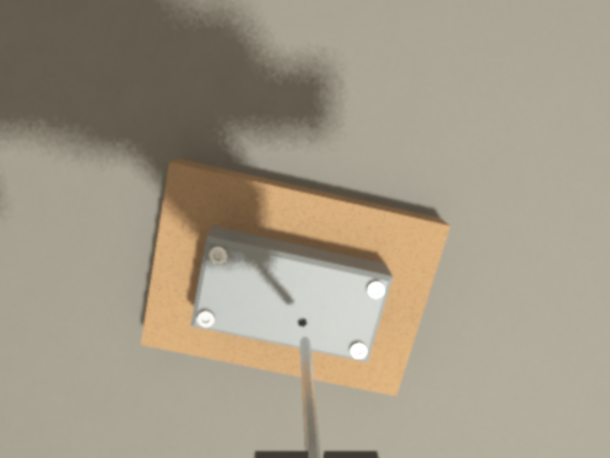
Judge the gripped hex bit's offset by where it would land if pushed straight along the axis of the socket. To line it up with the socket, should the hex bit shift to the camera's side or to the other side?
the other side
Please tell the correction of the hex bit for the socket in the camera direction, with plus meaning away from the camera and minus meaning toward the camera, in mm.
+2.2 mm
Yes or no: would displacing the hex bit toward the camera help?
No
